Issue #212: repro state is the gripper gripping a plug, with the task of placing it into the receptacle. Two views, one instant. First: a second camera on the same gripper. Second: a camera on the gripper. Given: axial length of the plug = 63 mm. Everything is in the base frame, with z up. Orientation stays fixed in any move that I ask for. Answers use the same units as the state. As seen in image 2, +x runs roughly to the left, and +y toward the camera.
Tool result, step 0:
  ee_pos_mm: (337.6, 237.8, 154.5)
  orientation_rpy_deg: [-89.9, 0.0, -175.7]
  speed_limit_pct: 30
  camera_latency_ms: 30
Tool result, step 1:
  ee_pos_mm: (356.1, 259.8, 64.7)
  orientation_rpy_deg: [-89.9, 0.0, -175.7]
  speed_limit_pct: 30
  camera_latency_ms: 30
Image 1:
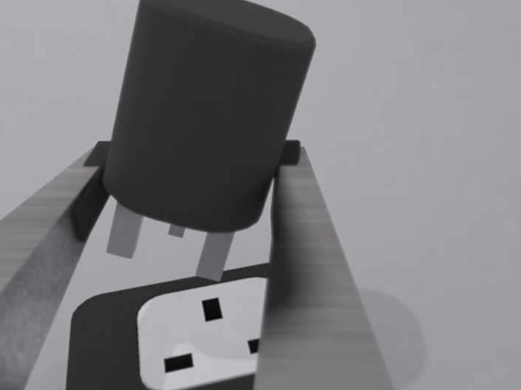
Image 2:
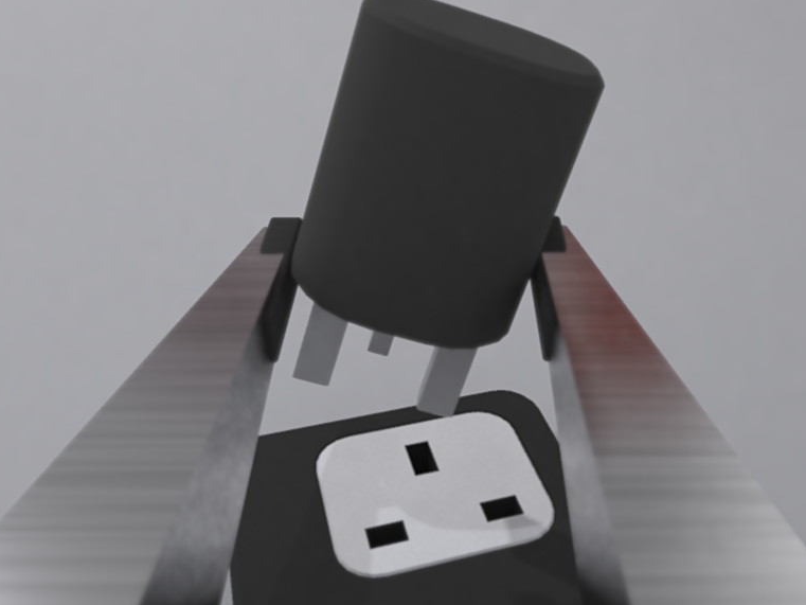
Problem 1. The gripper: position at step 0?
(337.6, 237.8, 154.5)
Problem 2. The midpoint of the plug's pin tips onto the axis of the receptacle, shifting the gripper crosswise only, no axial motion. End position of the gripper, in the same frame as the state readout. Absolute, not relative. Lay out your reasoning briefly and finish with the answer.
Now at (356.1, 259.8, 64.7)
Move by (-10.3, 4.2, 0.0)
x: 356.1 - 10.3 = 345.8
y: 259.8 + 4.2 = 264.0
z: 64.7 + 0.0 = 64.7
So: (345.8, 264.0, 64.7)
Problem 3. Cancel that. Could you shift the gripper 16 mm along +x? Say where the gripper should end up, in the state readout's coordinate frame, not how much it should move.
(372.1, 259.8, 64.7)
